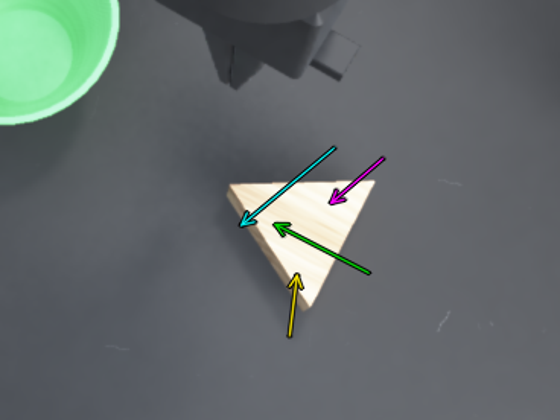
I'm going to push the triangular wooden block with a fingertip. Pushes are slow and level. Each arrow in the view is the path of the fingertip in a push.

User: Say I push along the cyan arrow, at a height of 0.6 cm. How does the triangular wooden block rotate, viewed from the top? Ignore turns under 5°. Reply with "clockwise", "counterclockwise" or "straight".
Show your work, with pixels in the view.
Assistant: The push goes from (334, 148) to (241, 224).
In the view, it goes mostly left.
The center of mass is at (301, 228).
The push's line passes above the center of mass.
Pushing left, above the center of mass, turns it counterclockwise.
Answer: counterclockwise
